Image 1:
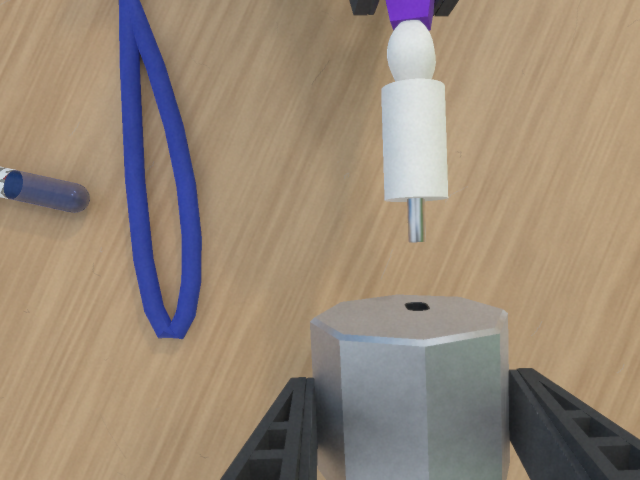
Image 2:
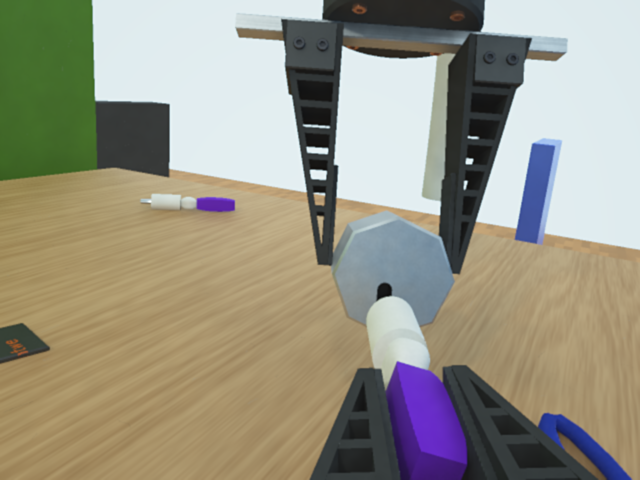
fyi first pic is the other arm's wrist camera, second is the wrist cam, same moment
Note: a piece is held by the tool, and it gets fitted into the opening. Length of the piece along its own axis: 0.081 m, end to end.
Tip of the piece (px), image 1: (417, 242)
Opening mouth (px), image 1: (417, 306)
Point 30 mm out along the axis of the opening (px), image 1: (412, 168)
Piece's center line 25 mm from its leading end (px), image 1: (413, 128)
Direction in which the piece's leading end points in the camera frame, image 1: [0.03, 1.00, -0.01]
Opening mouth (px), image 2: (384, 295)
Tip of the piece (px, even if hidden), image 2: (386, 309)
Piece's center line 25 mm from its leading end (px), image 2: (396, 341)
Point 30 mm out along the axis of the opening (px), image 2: (397, 318)
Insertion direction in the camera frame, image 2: [-0.01, -0.11, 0.99]
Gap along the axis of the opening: 14 mm
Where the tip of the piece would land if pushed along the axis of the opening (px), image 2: (381, 299)
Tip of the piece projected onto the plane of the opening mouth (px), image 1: (419, 304)
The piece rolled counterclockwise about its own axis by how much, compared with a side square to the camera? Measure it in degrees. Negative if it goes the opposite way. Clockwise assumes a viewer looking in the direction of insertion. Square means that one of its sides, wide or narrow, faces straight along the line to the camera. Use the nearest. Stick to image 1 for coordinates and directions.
-5.1
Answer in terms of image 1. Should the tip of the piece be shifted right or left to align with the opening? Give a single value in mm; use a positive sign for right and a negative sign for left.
-1
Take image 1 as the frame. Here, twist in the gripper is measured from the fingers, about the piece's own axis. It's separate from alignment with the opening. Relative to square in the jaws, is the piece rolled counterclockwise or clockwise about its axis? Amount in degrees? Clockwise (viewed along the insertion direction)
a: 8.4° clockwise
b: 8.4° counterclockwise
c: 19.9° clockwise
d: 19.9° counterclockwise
c
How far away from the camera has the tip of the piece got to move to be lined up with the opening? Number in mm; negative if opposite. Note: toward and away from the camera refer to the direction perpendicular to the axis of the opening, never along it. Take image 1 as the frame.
-1
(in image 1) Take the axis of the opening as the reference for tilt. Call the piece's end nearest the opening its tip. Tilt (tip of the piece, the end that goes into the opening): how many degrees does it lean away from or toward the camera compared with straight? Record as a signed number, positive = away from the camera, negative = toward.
-6.4°
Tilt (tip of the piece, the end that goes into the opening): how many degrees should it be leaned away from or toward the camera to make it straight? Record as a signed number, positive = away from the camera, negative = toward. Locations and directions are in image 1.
6.4°
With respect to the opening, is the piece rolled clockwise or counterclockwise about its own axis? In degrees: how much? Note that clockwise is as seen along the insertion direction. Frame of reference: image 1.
13.5° clockwise
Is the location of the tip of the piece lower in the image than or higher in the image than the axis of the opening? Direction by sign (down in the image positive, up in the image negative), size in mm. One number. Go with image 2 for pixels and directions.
1
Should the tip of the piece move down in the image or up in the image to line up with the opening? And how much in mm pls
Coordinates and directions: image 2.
1 mm up
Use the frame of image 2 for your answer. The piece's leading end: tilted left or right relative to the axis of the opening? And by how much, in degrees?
1.4° right
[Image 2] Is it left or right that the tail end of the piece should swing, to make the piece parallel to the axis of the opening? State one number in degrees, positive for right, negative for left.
1.4
